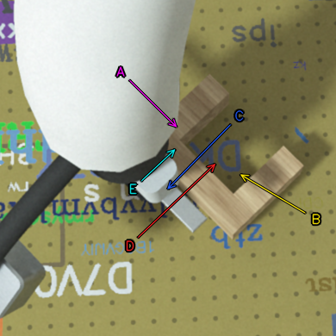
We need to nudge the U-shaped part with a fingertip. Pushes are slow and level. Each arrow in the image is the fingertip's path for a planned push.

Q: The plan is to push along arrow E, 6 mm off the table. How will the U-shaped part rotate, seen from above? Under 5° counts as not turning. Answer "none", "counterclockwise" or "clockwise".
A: clockwise
